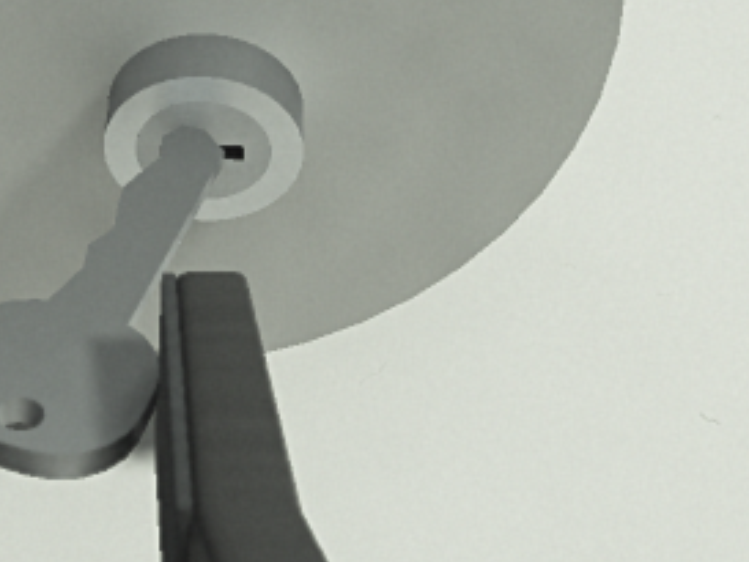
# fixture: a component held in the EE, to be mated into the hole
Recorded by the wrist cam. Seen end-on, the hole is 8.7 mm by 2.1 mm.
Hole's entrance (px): [203, 151]
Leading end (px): [193, 134]
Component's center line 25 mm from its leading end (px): [113, 269]
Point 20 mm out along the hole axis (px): [195, 293]
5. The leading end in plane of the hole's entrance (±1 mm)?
Yes
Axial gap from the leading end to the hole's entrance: 0.7 mm
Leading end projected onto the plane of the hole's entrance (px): [193, 130]
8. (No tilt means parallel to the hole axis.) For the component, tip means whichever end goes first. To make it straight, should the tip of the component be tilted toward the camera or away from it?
The tip should be tilted 11° toward the camera.
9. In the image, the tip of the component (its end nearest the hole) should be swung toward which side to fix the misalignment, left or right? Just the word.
left
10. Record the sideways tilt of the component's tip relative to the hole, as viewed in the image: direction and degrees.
Right, 15°
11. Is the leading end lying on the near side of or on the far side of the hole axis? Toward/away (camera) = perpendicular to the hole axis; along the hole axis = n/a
Near side
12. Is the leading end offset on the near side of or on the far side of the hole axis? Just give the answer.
Near side
